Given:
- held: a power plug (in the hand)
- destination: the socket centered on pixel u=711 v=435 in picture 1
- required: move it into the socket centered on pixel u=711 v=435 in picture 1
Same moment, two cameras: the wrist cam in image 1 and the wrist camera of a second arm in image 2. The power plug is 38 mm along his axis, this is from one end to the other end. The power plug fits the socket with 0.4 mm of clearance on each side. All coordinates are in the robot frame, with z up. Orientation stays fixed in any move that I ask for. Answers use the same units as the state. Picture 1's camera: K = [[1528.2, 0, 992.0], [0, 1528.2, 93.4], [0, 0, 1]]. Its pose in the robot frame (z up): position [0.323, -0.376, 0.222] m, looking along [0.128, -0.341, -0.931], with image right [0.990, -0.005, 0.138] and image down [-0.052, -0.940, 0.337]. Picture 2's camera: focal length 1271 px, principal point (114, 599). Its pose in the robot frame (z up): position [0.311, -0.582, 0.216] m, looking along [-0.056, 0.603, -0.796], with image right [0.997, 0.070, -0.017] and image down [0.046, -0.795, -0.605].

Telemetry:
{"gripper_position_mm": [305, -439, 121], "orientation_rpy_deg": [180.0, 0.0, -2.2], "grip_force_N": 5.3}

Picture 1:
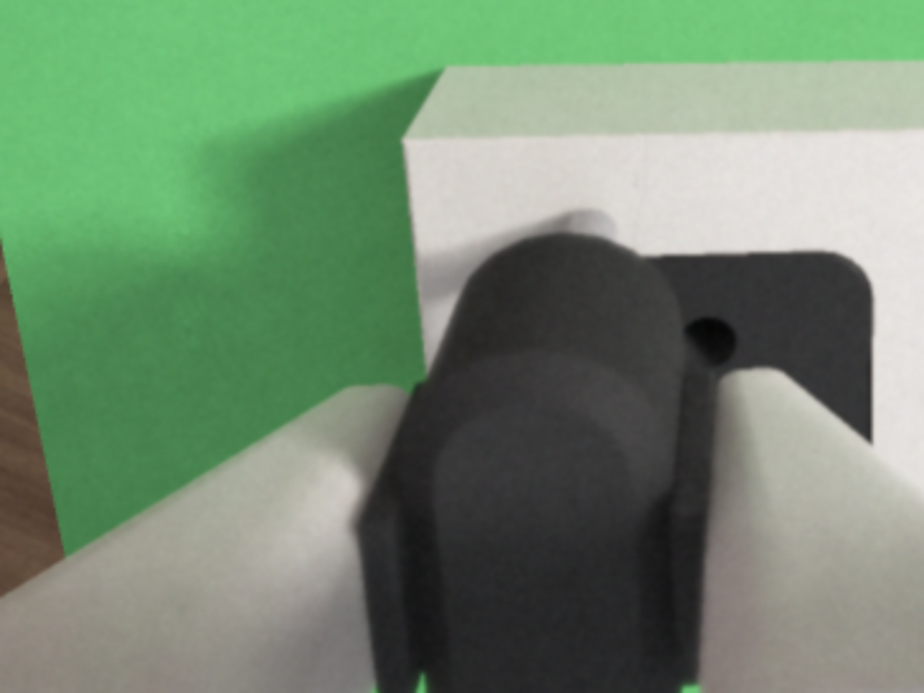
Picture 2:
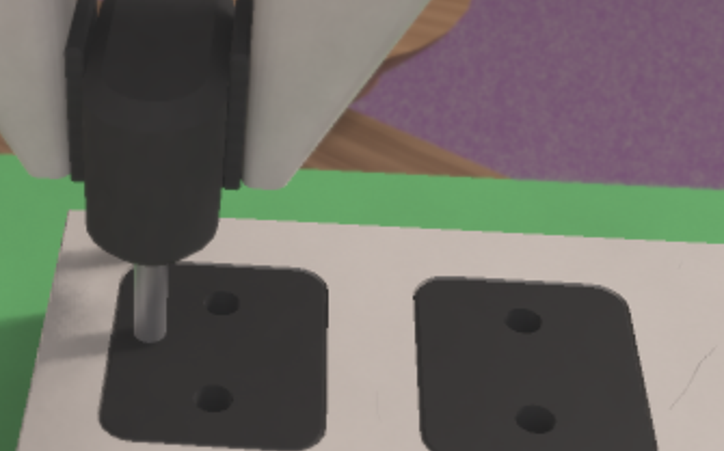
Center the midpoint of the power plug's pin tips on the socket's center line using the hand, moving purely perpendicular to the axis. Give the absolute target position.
[314, -451, 121]
